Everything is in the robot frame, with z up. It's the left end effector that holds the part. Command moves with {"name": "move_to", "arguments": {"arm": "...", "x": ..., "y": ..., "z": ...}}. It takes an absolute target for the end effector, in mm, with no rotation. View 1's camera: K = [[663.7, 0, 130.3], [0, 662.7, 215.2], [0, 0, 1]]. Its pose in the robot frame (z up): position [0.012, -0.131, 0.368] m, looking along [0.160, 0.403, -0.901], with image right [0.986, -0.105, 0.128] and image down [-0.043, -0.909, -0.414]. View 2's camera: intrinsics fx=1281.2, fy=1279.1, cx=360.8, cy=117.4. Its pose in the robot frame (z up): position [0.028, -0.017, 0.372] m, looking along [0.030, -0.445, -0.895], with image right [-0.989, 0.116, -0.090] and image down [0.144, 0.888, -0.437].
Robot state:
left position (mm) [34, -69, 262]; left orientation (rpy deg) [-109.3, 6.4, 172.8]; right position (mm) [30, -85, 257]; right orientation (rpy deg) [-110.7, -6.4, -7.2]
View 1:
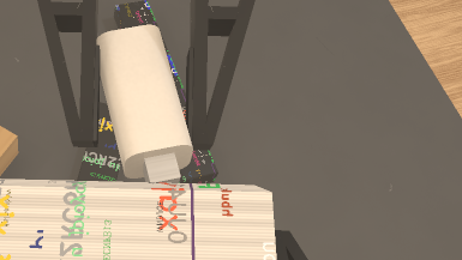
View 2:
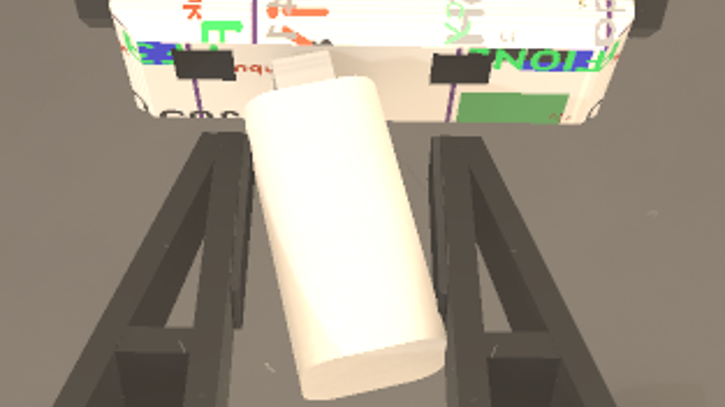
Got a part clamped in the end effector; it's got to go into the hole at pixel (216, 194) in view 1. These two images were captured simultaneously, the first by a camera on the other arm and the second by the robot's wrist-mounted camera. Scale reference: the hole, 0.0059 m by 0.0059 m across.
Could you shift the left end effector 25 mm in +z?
{"name": "move_to", "arguments": {"arm": "left", "x": 34, "y": -69, "z": 287}}
